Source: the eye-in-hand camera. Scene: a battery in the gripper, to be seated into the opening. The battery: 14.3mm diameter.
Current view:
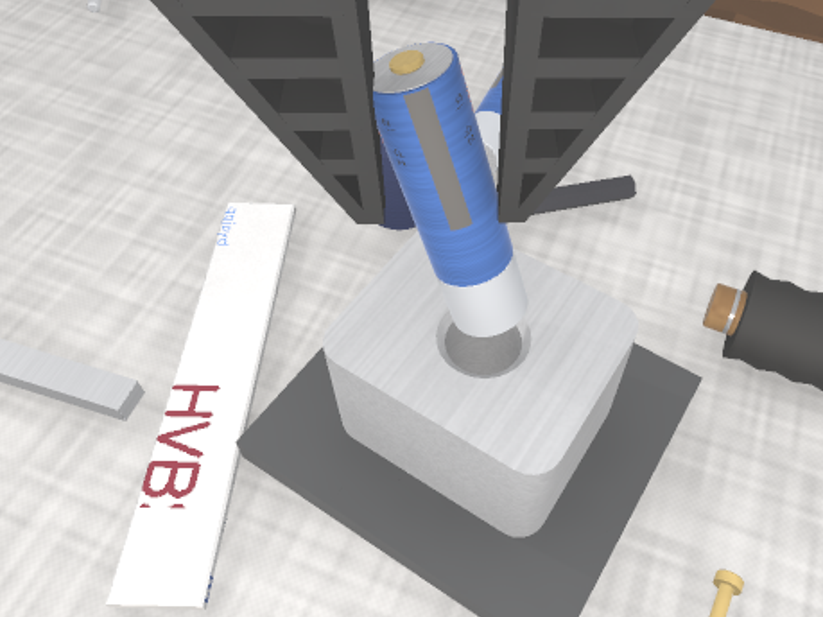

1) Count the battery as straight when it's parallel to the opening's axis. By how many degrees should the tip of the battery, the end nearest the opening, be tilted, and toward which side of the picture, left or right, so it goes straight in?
16.0° to the left

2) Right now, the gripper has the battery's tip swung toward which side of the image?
Right

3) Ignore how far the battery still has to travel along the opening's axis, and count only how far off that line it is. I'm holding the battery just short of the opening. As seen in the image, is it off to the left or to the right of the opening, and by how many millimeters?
To the right, 0.9 mm

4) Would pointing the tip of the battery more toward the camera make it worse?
Yes

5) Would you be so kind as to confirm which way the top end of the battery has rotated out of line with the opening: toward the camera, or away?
Away

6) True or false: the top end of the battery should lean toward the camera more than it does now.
True

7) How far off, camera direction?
1.7 mm too far from the camera.

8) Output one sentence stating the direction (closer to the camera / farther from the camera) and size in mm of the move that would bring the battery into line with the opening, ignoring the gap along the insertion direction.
Move it 1.7 mm closer to the camera.
